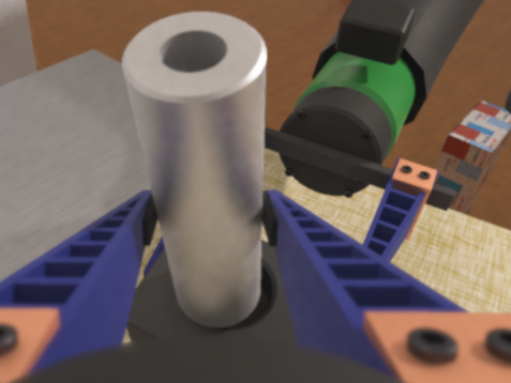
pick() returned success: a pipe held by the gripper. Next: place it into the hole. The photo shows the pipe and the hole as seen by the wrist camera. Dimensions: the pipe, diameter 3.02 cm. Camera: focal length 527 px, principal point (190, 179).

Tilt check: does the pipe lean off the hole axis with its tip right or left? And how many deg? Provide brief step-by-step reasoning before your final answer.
Tip at (217, 287)
50 mm back along its center line: (209, 203)
If it were straight, that would be at (216, 200)
The difference has a component of 7.3 px left
At about 3.5 px/mm, that's 7.3 / 3.5 = 2.1 mm
Its back end leans asin(2.1 / 50) = 2° that way, so its tip points right
So: 2° right
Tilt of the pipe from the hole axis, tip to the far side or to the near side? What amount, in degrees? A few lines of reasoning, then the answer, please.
Tip at (217, 287)
50 mm back along its center line: (209, 203)
If it were straight, that would be at (216, 200)
The difference has a component of 3.3 px to the near side
At about 2.74 px/mm, that's 3.3 / 2.74 = 1.2 mm
Its back end leans asin(1.2 / 50) = 1° that way, so its tip points to the far side
So: 1° to the far side
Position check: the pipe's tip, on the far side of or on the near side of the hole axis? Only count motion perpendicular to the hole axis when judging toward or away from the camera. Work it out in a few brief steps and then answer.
Tip at (217, 287), hole at (229, 285)
Gap along the axis ≈ 2.1 mm
Pushed straight in, it lands at (217, 290)
Its miss has a component of 4.8 px to the near side
Scale that way ≈ 2.46 px/mm
Offset = 4.8 / 2.46 = 2.0 mm
So: near side
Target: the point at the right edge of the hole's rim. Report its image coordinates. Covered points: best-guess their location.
(273, 286)
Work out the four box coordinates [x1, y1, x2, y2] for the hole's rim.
[185, 249, 273, 326]
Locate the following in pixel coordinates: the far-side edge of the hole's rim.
(228, 249)
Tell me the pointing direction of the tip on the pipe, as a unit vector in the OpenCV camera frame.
[0.09, 0.64, 0.77]
